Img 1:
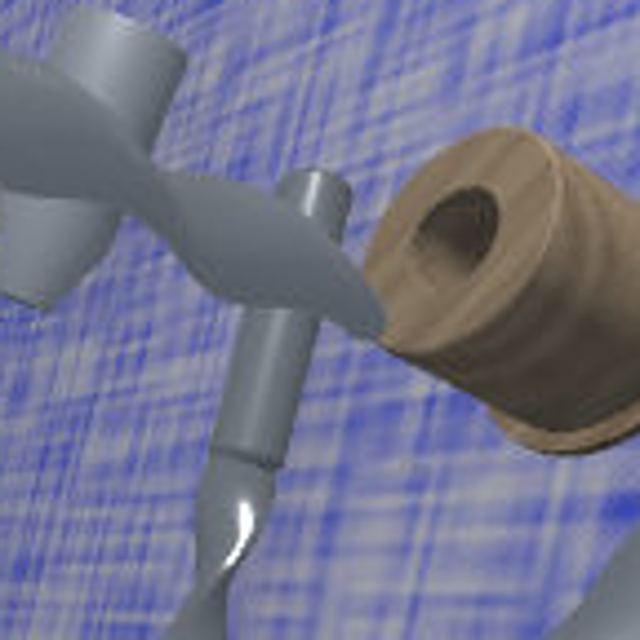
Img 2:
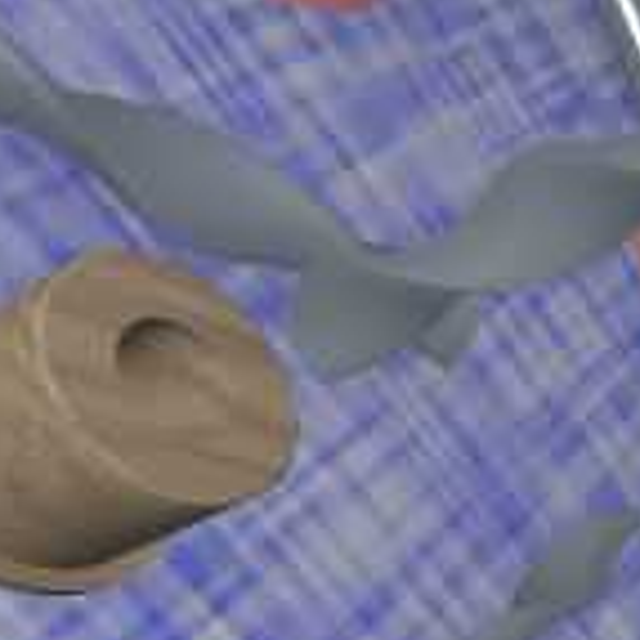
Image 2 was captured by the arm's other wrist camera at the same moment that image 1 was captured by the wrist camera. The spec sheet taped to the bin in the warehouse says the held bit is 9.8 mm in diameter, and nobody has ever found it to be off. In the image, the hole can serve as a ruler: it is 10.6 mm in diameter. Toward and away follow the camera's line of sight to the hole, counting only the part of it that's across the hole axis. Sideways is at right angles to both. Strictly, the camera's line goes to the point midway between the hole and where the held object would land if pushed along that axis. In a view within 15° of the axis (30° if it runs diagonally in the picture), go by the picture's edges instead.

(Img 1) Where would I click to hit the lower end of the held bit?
(359, 309)

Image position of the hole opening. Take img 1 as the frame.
(450, 241)

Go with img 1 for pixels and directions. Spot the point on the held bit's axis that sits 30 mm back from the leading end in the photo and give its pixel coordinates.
(108, 174)

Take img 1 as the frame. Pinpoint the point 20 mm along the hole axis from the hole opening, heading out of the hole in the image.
(299, 151)

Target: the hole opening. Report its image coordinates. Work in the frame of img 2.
(179, 378)

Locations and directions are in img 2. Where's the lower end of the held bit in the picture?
(313, 331)

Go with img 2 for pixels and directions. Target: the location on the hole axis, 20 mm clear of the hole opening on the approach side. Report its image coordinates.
(332, 300)

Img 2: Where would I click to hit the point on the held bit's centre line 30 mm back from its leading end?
(555, 209)

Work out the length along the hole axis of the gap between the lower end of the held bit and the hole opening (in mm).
7 mm

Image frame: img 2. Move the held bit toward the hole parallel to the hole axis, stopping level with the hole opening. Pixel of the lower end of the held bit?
(263, 356)

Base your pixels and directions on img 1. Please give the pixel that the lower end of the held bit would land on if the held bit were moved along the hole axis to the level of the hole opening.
(410, 336)

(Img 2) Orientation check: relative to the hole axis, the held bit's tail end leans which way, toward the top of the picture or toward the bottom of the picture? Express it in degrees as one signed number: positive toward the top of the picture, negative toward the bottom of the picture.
0

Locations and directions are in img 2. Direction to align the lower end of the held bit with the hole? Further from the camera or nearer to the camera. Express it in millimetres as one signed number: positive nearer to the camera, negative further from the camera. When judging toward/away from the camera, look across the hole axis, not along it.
+9

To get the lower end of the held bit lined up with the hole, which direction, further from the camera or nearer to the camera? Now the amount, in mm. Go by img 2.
Nearer, 9 mm

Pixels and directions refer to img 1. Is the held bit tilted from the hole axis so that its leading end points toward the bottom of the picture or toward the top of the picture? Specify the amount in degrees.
0°
